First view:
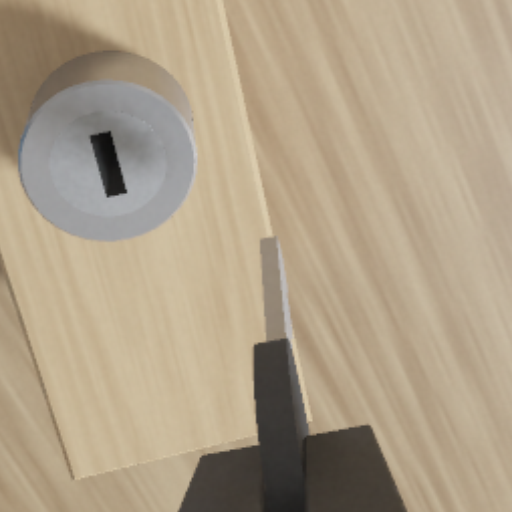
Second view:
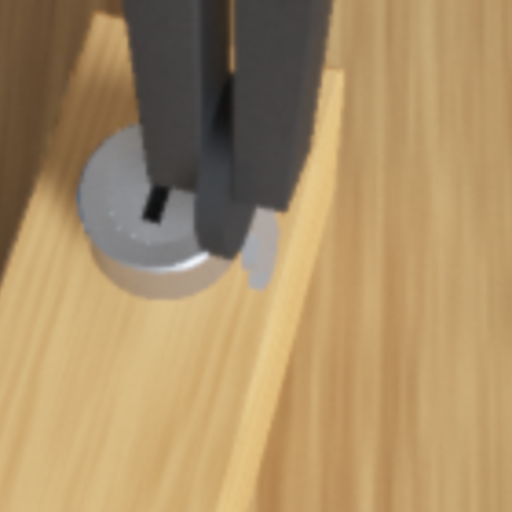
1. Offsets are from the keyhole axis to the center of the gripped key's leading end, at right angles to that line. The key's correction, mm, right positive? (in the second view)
-12 mm

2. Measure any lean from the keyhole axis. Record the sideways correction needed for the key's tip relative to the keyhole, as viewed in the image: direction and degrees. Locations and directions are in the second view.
Left, 5°

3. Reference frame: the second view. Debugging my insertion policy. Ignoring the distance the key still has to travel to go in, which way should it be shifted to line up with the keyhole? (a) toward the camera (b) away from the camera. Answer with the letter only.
b

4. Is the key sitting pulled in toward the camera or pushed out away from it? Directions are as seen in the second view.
Pulled in toward the camera, 15 mm.

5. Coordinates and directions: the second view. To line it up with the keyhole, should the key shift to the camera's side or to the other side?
the other side
